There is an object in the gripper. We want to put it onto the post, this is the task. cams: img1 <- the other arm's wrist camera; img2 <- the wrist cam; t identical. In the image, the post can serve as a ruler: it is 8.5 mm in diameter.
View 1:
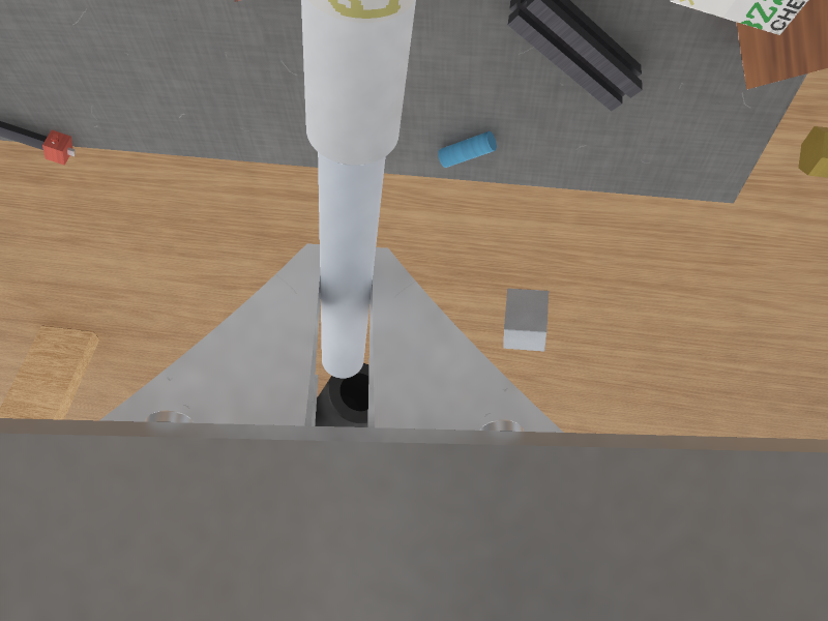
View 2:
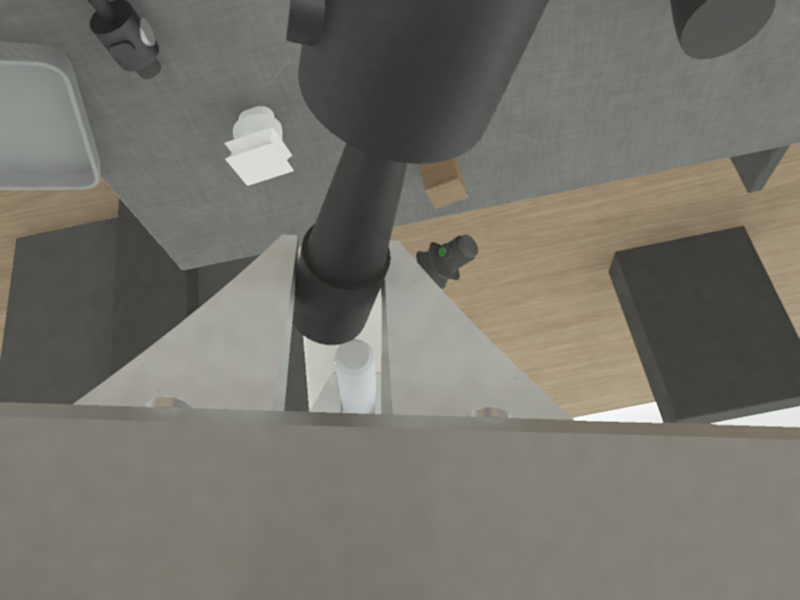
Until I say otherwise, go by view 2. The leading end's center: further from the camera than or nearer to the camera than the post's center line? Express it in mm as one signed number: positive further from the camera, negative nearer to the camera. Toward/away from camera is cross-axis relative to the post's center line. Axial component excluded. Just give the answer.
1.7
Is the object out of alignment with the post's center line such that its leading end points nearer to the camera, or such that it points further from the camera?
nearer
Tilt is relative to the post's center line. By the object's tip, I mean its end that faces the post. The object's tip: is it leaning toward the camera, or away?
toward
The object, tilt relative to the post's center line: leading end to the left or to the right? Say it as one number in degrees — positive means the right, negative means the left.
-13
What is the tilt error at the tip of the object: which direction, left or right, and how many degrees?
Left, 13°
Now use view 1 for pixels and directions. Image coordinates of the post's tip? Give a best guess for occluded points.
(342, 361)
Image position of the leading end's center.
(359, 391)
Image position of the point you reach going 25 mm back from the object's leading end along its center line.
(334, 422)
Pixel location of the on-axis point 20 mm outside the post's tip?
(341, 398)
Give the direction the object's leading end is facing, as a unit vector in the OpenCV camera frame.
[0.33, -0.42, -0.85]
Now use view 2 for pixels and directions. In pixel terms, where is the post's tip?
(354, 355)
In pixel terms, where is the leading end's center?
(328, 311)
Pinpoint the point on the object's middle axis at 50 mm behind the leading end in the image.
(389, 111)
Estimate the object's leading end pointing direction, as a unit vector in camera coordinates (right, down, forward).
[-0.24, 0.51, 0.82]
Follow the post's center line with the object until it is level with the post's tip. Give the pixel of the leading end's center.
(335, 350)
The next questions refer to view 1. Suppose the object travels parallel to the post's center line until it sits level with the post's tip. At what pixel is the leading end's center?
(363, 357)
